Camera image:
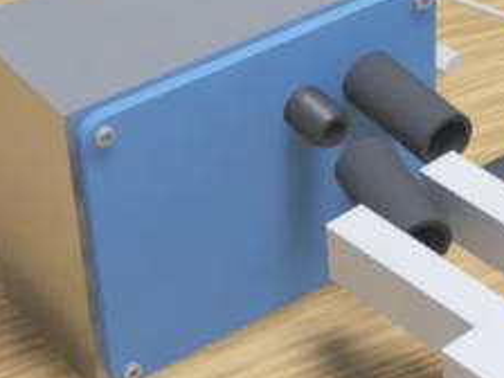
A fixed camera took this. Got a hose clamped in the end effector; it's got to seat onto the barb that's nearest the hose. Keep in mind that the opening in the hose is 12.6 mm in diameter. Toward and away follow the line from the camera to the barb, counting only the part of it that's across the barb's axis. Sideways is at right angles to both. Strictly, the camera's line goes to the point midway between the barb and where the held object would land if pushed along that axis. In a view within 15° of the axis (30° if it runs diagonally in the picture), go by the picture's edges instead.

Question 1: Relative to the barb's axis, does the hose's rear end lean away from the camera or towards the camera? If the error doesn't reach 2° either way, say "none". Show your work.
If it were straight, the hose would be seen about 51° from end-on
It's seen about 45° from end-on
Its rear end leans 51 - 45 = 6° towards the camera, so its leading end points away from the camera
Final answer: Towards

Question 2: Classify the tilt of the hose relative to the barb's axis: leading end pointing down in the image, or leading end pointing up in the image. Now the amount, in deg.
Up, 11°

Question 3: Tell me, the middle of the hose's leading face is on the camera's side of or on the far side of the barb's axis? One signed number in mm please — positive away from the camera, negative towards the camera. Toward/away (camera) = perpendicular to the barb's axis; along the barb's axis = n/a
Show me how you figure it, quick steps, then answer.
Leading end at (364, 162), barb at (334, 131)
Gap along the axis ≈ 14.7 mm
Pushed straight on, it lands at (329, 133)
Its miss has a component of 2.3 px towards the camera
Scale that way ≈ 2.59 px/mm
Offset = 2.3 / 2.59 = 0.9 mm
Final answer: -0.9
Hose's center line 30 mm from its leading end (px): (414, 236)
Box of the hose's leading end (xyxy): [333, 136, 394, 189]
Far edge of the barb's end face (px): (343, 139)
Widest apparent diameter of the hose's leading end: 66 px
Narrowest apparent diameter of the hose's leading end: 45 px
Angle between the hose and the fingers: 18°
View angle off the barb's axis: 50°
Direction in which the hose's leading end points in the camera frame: [-0.53, -0.54, 0.65]
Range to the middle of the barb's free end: 54.5 cm
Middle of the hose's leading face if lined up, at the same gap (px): (369, 160)
